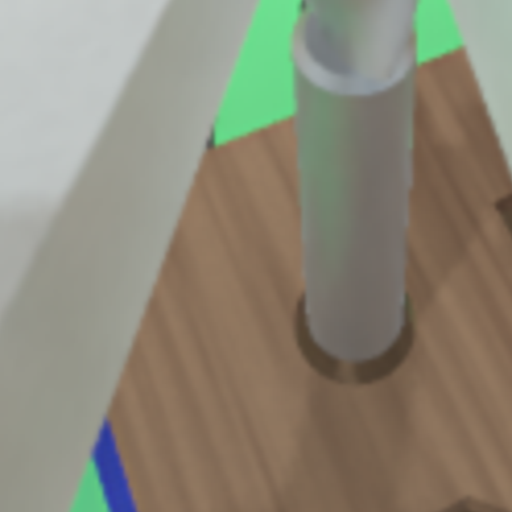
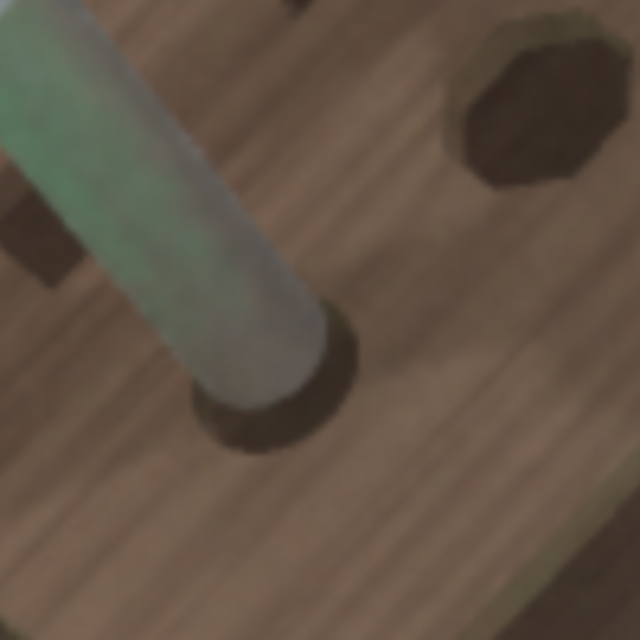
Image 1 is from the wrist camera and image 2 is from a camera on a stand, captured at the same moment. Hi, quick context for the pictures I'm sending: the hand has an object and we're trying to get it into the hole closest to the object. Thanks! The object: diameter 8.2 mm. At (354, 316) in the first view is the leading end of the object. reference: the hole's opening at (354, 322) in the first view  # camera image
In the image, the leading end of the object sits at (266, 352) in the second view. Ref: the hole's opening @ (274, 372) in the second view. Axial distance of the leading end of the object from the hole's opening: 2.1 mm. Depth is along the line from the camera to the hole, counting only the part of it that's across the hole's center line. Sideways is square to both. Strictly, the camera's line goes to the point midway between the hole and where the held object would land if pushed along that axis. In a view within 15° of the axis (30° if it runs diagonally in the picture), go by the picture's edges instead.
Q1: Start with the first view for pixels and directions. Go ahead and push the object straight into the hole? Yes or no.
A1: Yes. It's lined up and straight, so guide it straight in.
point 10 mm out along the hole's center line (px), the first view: (354, 269)
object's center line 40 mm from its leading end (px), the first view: (354, 49)
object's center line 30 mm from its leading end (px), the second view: (47, 81)
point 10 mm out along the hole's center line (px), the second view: (205, 287)
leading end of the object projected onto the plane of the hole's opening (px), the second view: (280, 369)
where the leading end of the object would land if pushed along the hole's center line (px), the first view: (354, 326)
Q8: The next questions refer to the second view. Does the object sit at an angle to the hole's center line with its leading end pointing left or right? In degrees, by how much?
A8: 0 degrees
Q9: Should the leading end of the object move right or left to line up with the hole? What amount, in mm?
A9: left, 0.4 mm
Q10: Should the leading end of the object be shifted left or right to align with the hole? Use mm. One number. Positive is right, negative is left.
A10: -0.4
